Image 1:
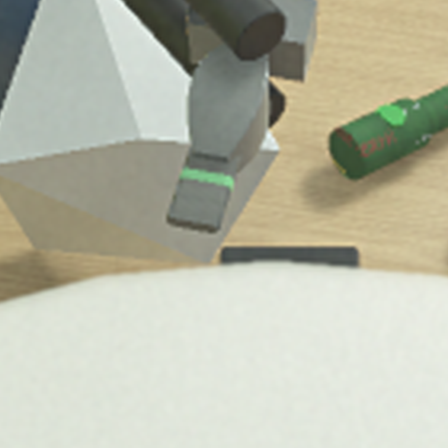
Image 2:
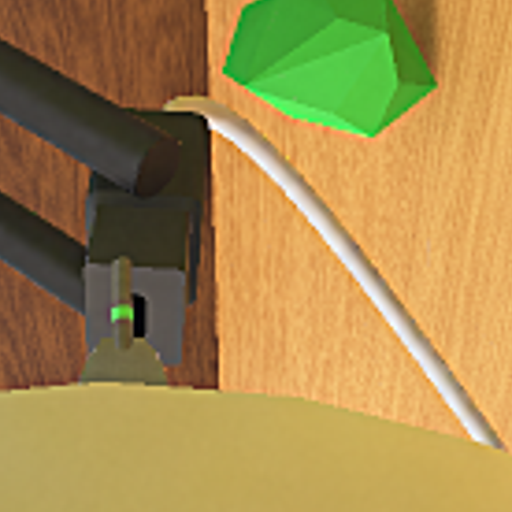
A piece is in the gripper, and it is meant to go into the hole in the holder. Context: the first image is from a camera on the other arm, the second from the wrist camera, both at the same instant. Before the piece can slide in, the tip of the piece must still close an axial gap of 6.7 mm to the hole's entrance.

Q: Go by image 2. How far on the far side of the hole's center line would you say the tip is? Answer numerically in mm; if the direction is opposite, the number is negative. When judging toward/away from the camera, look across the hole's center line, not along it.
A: -14.9
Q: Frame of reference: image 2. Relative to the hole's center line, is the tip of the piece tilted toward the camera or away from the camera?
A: Toward
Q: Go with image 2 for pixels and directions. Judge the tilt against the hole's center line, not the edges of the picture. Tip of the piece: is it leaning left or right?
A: Left.
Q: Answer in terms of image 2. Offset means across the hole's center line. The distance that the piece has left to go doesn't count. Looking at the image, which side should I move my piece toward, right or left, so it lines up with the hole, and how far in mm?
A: Right, 2.4 mm
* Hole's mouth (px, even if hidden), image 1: [289, 268]
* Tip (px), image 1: [192, 225]
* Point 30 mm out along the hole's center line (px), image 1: [290, 102]
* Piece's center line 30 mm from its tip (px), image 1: [238, 79]
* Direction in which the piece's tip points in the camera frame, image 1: [-0.21, 0.82, -0.54]
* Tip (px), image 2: [122, 274]
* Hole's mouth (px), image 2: [134, 316]
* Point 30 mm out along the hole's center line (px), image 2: [112, 476]
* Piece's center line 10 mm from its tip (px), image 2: [123, 337]
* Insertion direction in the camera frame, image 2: [0.10, -0.74, 0.66]
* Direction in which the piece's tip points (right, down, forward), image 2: [0.00, -0.87, 0.49]
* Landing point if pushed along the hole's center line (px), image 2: [127, 241]
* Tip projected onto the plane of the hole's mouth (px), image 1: [190, 265]
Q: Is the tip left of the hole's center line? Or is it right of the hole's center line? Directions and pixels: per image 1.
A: Left
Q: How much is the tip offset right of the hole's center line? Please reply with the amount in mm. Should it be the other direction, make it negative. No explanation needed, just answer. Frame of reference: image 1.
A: -15.1
